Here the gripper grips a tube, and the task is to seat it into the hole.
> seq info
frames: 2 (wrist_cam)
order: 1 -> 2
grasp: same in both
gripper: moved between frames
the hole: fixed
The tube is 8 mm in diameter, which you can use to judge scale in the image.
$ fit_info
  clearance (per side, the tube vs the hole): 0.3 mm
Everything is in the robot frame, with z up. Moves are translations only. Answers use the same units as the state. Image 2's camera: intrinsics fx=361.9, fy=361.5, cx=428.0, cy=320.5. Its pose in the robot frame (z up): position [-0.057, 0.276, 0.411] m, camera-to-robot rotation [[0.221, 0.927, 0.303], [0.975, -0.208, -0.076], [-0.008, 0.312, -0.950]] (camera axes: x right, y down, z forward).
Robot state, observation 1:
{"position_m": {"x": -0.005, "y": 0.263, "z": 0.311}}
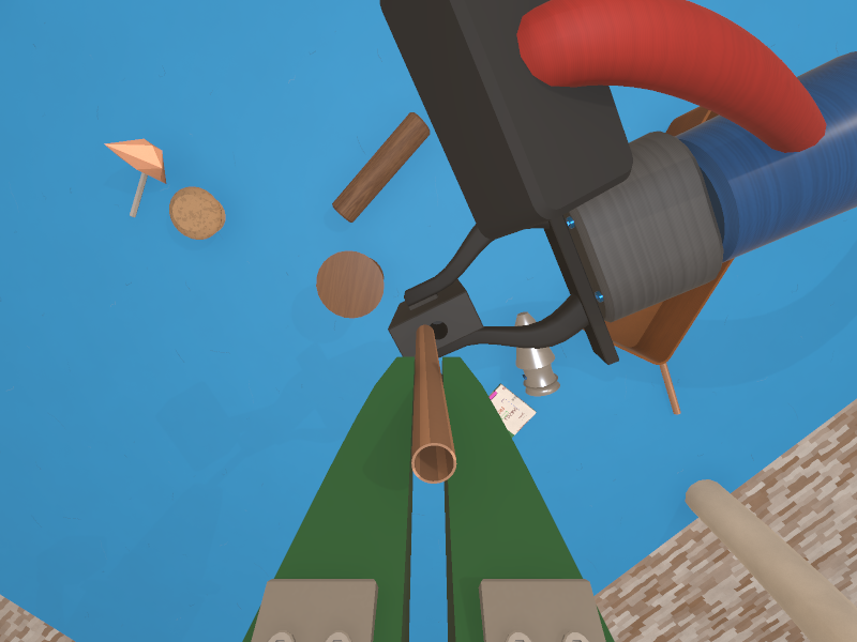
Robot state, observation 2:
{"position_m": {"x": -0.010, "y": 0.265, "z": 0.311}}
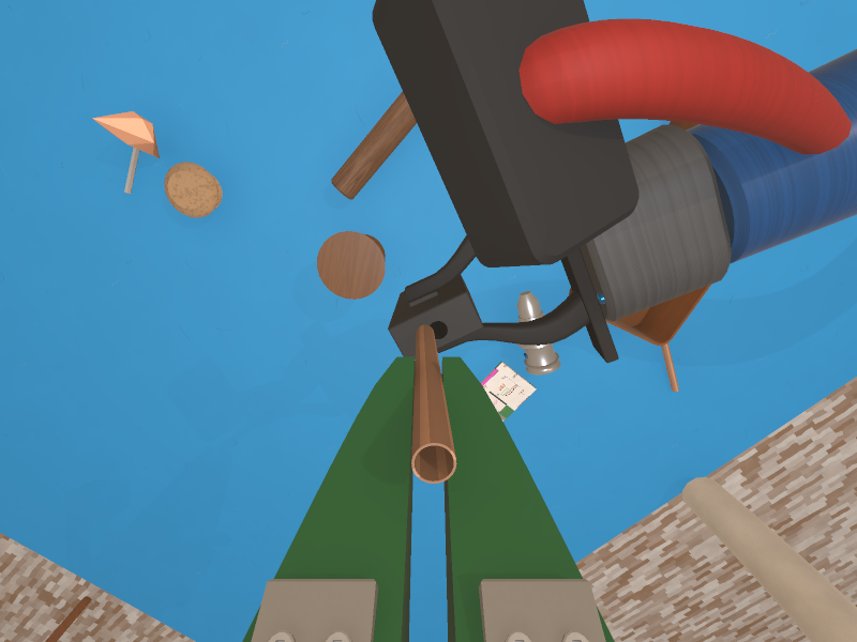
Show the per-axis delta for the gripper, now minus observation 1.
{"x": -0.005, "y": 0.002, "z": 0.000}
